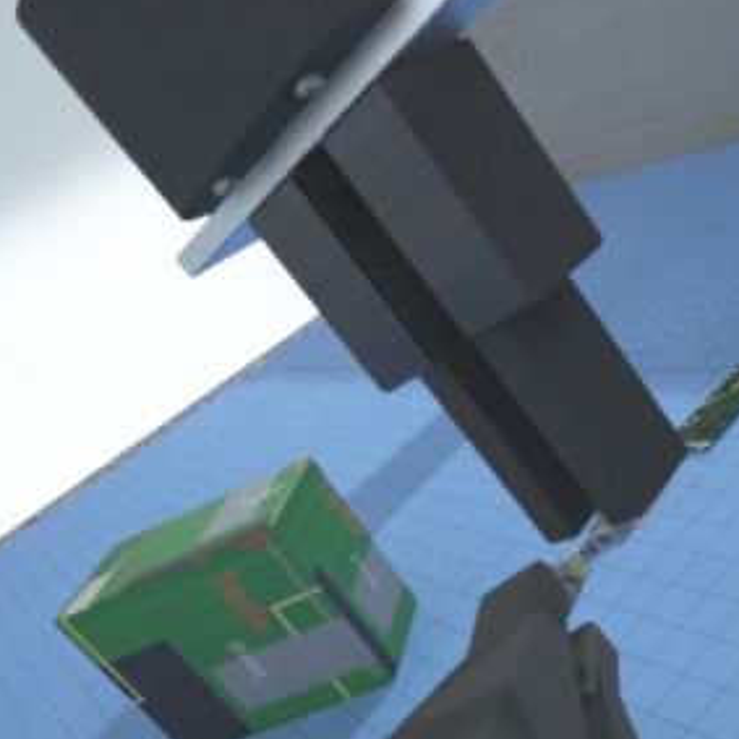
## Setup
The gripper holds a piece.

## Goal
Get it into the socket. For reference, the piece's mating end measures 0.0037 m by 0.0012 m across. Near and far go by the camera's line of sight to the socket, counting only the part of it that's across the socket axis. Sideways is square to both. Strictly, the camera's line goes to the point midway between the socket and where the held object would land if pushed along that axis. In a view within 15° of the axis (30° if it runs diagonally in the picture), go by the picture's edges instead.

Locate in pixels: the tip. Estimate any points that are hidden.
(583, 567)
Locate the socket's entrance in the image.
(603, 540)
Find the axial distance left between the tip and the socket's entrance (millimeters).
11
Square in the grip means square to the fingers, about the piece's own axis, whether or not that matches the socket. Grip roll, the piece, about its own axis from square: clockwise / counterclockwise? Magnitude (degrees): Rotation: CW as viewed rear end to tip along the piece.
Can't tell exactly from this view: probably between 43 degrees clockwise and 13 degrees counterclockwise. A closer look or another angle would help.
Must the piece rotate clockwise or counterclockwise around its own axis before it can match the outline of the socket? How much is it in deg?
Can't tell exactly from this view: somewhere between 19 degrees counterclockwise and 74 degrees counterclockwise. A closer look or another angle would help.
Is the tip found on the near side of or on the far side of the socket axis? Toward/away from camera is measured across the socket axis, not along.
Near side
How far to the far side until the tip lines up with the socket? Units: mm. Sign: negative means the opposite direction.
4
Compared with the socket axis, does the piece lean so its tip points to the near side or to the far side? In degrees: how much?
Can't tell exactly from this view: somewhere between 17 degrees to the near side and 16 degrees to the far side. A closer look or another angle would help.
